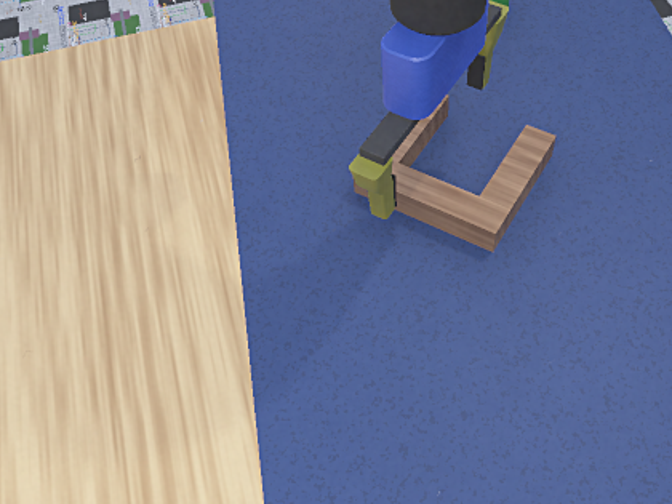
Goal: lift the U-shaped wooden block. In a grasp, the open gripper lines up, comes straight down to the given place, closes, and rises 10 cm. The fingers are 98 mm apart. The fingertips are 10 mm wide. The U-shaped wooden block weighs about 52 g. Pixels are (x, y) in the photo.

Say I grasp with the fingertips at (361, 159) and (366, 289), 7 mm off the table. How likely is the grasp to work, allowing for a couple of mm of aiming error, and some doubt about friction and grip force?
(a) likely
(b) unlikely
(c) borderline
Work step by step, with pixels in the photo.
Way in: clear.
The fingers overlap it by 11 mm from their tips.
They only catch its edge, so the first finger pushes it aside.
Answer: b
